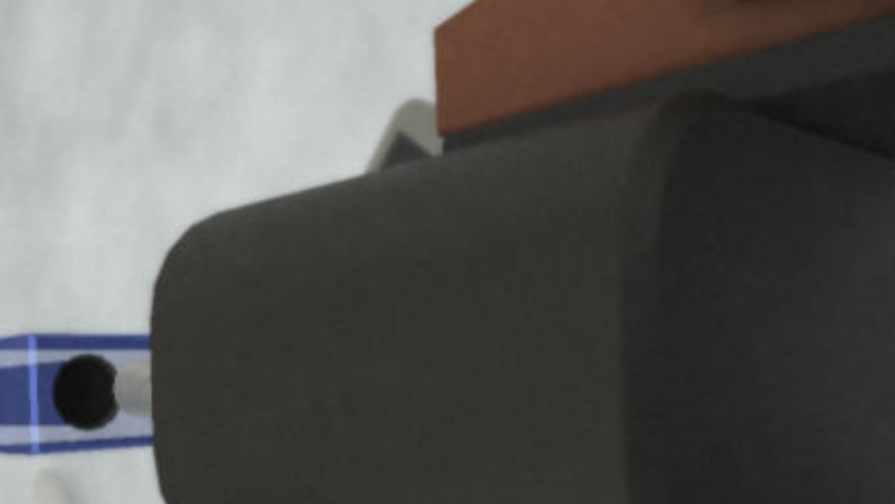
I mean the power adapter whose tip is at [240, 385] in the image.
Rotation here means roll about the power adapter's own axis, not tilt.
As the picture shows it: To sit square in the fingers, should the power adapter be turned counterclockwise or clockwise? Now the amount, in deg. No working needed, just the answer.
0°
